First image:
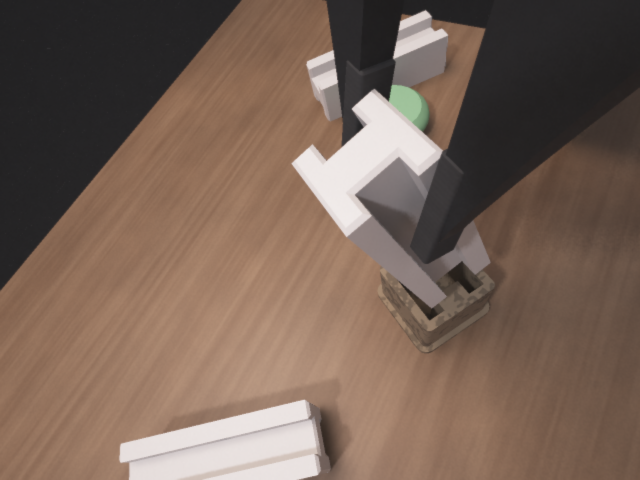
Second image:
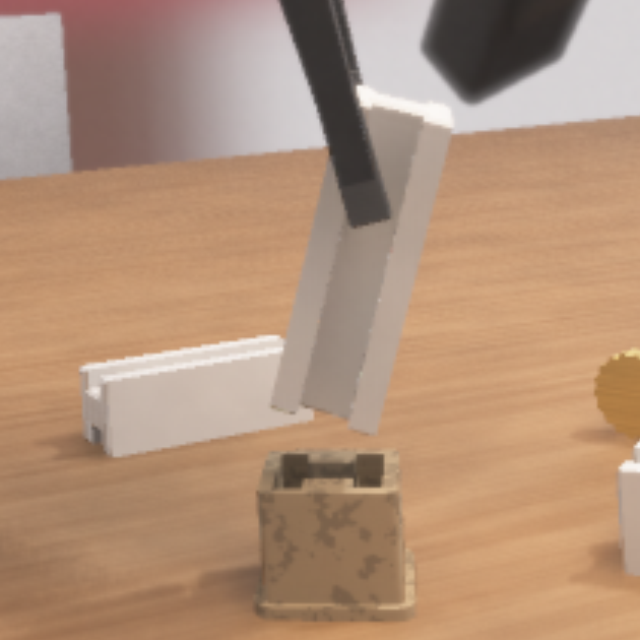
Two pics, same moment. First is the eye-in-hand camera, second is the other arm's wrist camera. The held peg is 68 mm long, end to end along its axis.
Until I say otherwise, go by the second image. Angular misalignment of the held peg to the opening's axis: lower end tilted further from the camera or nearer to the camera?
Further
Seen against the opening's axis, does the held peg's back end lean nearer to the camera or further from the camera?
Nearer
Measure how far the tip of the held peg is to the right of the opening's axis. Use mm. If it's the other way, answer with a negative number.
0.0
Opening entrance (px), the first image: (435, 276)
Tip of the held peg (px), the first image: (438, 260)
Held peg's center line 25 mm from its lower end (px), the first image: (418, 233)
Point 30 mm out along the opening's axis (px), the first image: (442, 237)
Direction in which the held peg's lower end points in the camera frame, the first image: [0.46, 0.33, 0.83]
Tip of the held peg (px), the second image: (325, 405)
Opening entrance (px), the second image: (329, 470)
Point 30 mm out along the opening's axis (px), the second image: (320, 331)
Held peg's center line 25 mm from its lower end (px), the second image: (352, 295)
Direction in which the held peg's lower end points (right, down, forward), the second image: [-0.20, 0.97, 0.15]
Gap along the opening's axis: 14.0 mm
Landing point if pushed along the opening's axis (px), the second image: (329, 470)
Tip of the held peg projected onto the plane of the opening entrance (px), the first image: (435, 276)
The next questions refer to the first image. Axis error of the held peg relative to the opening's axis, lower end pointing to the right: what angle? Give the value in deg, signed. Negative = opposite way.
15
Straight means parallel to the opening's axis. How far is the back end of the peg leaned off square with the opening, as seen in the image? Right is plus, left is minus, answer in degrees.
-15°
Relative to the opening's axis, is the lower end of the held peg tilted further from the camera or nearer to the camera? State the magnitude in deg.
9° further
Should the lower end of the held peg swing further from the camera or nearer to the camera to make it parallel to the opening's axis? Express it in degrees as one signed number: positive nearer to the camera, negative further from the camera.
9
